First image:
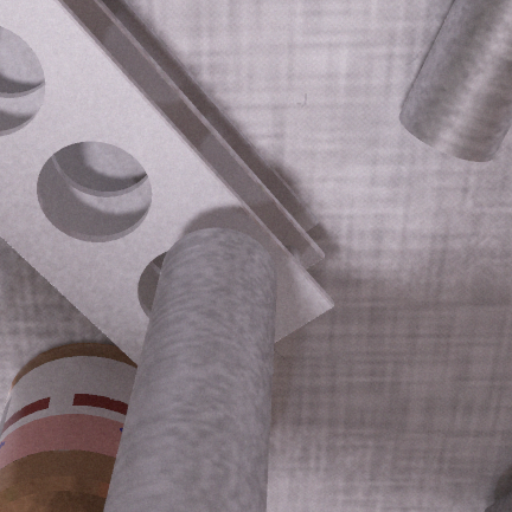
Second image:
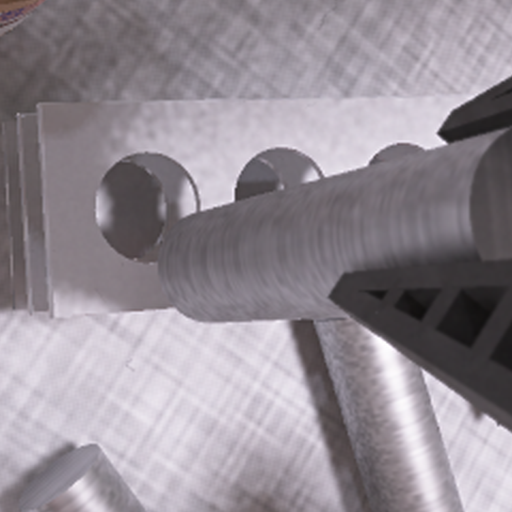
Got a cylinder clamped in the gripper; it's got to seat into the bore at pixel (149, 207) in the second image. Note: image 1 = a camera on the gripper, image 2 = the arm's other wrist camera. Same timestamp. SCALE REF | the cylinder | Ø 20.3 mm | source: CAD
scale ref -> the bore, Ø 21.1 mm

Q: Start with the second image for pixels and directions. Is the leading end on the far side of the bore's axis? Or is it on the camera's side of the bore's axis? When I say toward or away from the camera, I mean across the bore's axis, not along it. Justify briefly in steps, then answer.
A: The second image: leading end at [209, 266], bore at [149, 207]
The first image: leading end at [218, 277], bore at [191, 292]
Let g be the gap along the axis, d the offset away from the second image's camera, and s the offset downward in the second image
s ≈ 11.4 mm
In the second image it looks 9.6 mm out along the axis: 0.33 g + 0.94 d - 0.08 s = 9.6
In the first image it looks -2.8 mm out along the axis: 0.57 g - 0.63 d - 0.52 s = -2.8
Solving: g = 12.9 mm, d = 6.7 mm
Answer: far side

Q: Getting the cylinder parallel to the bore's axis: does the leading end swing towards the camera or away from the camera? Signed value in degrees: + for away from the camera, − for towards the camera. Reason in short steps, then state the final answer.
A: If it were straight, the cylinder would be seen about 22° from end-on
It's seen about 25° from end-on
Its tail end leans 25 - 22 = 3° away from the camera, so its leading end points towards the camera
Answer: +3

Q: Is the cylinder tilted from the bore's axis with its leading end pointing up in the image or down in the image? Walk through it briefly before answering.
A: Leading end at [209, 266]
50 mm back along its center line: [359, 243]
If it were straight, that would be at [345, 270]
The difference has a component of 26.2 px up in the image
At about 7.21 px/mm, that's 26.2 / 7.21 = 3.6 mm
Its tail end leans asin(3.6 / 50) = 4° that way, so its leading end points down in the image
Answer: down

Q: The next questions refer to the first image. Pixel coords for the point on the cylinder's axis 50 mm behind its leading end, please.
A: [188, 492]

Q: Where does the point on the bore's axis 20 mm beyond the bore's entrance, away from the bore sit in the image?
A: [190, 357]

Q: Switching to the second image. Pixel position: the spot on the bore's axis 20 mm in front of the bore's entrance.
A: [186, 202]

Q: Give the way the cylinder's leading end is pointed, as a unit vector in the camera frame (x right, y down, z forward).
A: [-0.39, 0.11, 0.91]

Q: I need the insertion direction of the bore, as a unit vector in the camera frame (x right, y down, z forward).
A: [-0.35, 0.03, 0.94]

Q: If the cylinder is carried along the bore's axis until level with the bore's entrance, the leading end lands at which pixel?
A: [184, 266]

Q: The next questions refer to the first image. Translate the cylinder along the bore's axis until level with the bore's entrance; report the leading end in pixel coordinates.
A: [218, 238]

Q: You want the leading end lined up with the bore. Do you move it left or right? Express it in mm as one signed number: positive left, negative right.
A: +4.9

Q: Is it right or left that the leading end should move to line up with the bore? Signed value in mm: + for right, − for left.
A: -4.9
